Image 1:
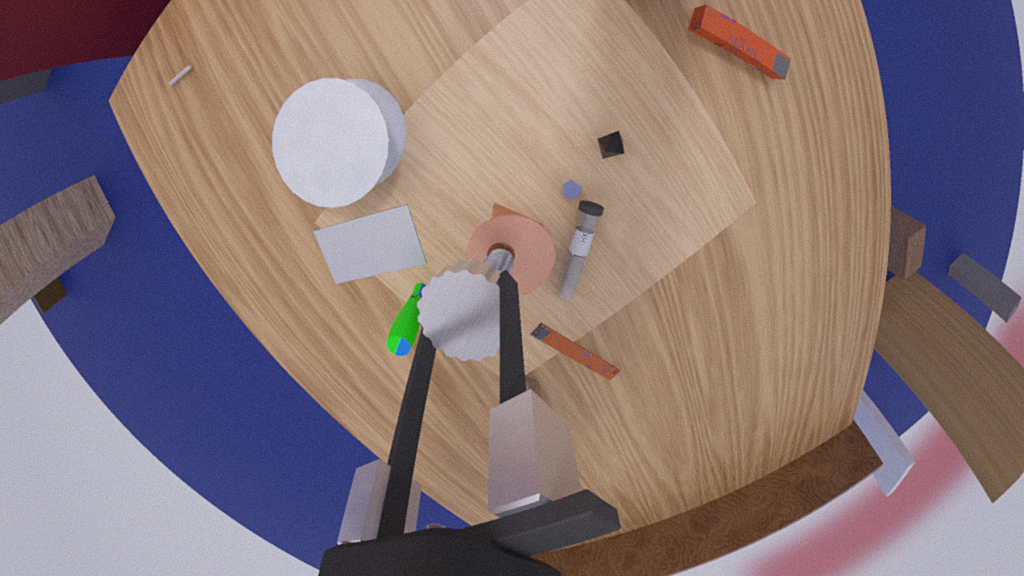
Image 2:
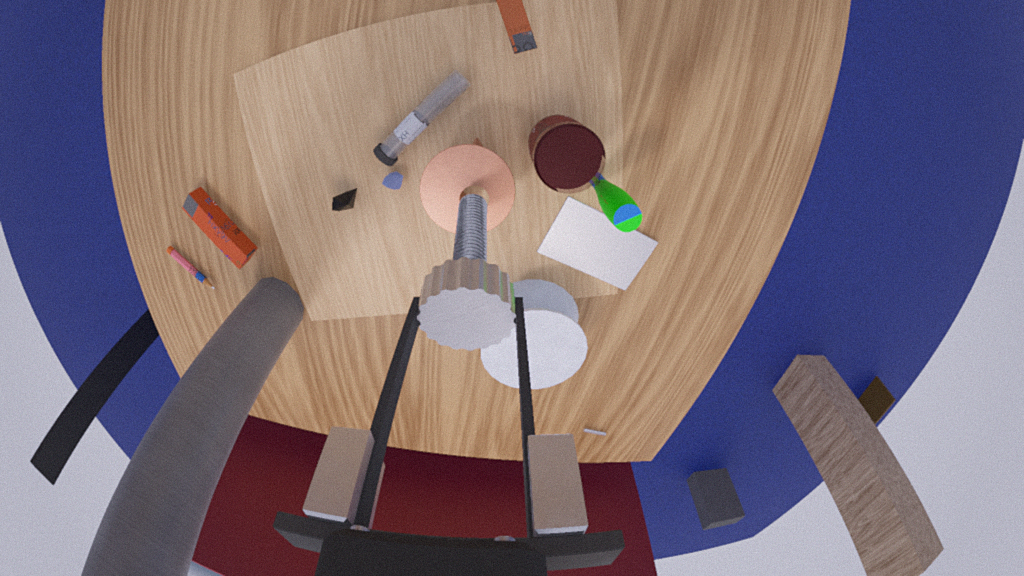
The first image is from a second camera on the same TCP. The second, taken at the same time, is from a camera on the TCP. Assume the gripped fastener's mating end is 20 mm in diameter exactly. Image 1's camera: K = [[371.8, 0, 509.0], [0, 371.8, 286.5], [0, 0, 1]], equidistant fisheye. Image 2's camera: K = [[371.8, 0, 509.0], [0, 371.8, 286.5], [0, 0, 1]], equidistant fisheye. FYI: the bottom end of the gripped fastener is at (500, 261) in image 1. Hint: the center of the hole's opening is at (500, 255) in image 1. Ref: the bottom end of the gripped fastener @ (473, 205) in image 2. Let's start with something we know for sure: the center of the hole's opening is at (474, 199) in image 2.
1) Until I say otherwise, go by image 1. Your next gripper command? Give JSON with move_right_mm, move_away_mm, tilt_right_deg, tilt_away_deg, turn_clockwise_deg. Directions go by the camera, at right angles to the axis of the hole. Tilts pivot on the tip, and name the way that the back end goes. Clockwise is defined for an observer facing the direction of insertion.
{"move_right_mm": 0.1, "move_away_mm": 0.2, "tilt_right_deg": 9, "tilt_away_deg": 10, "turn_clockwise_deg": 0}
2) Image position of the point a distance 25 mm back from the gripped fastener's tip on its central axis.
(493, 271)
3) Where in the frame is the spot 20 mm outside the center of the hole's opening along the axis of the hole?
(500, 267)
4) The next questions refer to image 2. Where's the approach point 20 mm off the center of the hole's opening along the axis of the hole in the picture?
(472, 209)
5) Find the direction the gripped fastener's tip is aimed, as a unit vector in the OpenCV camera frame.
[-0.04, -0.72, 0.70]
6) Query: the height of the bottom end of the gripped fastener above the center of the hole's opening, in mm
10.9
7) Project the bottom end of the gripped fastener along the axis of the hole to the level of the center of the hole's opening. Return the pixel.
(474, 200)
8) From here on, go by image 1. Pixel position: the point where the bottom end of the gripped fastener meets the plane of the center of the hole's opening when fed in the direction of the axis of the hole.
(500, 255)
